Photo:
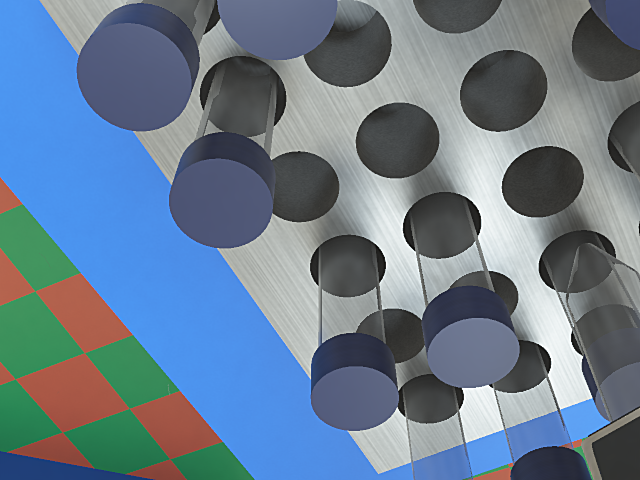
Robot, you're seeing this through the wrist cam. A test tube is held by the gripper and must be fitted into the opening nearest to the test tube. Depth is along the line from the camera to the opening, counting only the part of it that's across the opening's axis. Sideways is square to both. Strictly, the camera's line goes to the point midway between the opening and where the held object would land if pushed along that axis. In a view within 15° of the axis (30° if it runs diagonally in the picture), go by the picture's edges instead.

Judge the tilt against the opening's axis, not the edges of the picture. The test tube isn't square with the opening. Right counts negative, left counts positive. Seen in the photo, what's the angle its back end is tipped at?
2°
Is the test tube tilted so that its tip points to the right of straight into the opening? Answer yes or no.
yes
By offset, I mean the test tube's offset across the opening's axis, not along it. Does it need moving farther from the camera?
No.
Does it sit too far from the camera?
Yes.
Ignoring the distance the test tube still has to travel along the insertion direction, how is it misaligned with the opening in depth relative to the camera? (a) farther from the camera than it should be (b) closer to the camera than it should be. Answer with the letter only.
a
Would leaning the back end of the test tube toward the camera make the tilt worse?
No
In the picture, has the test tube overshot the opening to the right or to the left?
It has overshot to the right.
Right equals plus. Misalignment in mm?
1.6 mm
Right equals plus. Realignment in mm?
-1.6 mm
